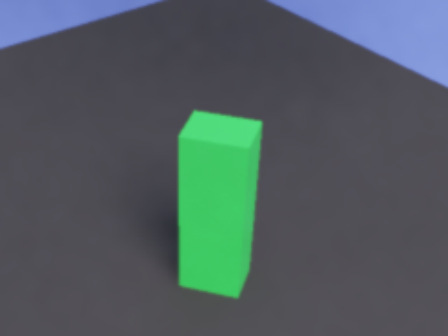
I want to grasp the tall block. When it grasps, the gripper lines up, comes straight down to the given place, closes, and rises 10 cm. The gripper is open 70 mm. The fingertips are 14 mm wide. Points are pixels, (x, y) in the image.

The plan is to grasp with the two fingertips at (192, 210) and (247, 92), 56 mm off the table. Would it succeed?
Yes
